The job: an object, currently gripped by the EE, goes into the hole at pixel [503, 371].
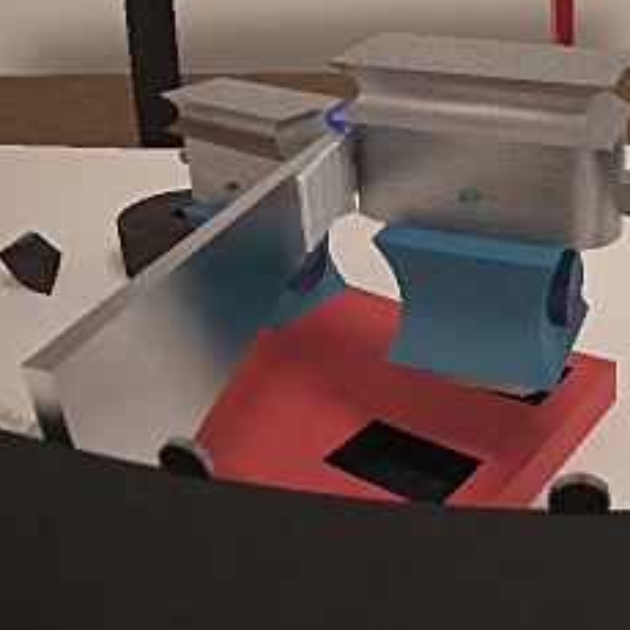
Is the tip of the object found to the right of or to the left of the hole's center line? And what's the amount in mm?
2.5 mm left
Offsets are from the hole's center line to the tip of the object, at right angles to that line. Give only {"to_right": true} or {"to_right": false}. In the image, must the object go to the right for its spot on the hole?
{"to_right": true}
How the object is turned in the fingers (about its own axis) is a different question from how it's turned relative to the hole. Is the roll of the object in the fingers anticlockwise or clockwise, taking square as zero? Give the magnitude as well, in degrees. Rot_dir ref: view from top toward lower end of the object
12° clockwise
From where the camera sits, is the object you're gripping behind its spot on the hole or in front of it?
In front
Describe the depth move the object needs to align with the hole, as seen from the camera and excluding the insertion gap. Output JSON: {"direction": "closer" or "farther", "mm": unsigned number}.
{"direction": "farther", "mm": 23.4}
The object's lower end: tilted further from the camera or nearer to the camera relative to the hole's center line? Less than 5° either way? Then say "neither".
neither
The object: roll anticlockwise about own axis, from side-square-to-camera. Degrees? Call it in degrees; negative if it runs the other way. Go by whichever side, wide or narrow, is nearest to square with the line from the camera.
-20
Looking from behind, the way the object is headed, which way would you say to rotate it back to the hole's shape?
Clockwise.
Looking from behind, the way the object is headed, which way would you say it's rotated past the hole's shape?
Counterclockwise.
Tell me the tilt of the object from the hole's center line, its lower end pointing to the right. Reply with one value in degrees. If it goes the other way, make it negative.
-1
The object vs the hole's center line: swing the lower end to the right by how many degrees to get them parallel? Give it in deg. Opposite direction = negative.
1
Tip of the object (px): (493, 375)
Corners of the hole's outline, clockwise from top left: (432, 372), (473, 339), (574, 367), (537, 406)
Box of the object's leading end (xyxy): [448, 355, 536, 395]
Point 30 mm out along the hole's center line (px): (497, 272)
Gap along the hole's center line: 14.5 mm
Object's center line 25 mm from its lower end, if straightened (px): (487, 282)
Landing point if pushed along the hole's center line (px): (496, 423)
